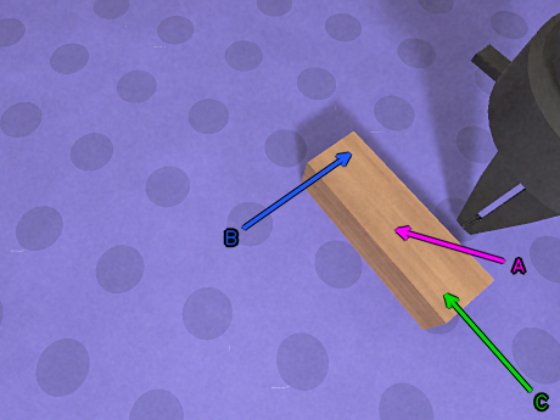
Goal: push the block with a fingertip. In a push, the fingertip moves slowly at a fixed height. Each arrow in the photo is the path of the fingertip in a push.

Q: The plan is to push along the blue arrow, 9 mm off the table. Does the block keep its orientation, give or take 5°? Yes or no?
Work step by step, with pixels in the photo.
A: The push goes from [244, 227] to [348, 154].
In the photo, it goes mostly right.
The center of mass is at [387, 226]. Projected to the push's height, it's at [383, 230].
The push's line passes above the center of mass.
Pushing right, above the center of mass, turns it clockwise.
Answer: No
